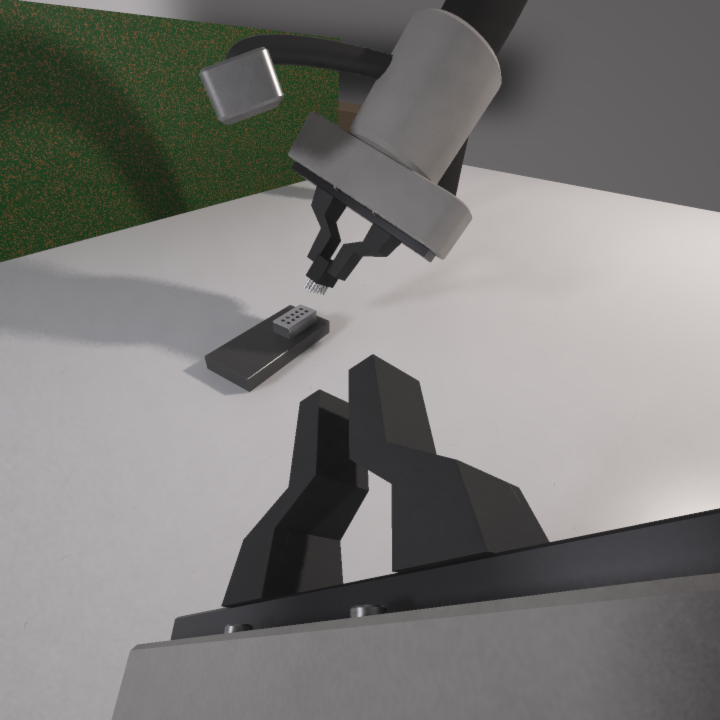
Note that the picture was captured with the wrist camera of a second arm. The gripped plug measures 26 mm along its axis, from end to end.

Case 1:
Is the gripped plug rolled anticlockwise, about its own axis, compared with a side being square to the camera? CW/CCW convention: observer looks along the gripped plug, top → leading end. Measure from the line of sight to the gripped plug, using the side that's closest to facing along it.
no

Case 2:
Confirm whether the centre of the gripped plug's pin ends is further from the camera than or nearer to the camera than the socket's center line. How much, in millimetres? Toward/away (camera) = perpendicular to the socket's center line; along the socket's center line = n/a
further, 13.1 mm

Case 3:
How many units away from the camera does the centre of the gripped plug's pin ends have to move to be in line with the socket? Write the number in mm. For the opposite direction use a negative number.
-13.1

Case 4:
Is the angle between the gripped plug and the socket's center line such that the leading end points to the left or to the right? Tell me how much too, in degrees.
left, 32°

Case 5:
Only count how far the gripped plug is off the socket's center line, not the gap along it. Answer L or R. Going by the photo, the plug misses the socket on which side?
R

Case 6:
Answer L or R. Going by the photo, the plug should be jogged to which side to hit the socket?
L

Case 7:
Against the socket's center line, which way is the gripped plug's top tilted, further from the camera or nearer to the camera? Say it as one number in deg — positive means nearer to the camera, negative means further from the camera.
-15
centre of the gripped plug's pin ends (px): [314, 291]
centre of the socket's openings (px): [295, 315]
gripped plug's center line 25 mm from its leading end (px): [331, 262]
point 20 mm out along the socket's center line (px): [293, 291]
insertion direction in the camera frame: [-0.06, 0.79, 0.61]
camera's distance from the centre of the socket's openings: 29.4 cm
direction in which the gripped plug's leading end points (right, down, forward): [-0.54, 0.80, 0.27]
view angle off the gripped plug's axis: 79°
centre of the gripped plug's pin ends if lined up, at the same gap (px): [294, 300]
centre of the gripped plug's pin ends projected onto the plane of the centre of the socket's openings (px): [314, 306]
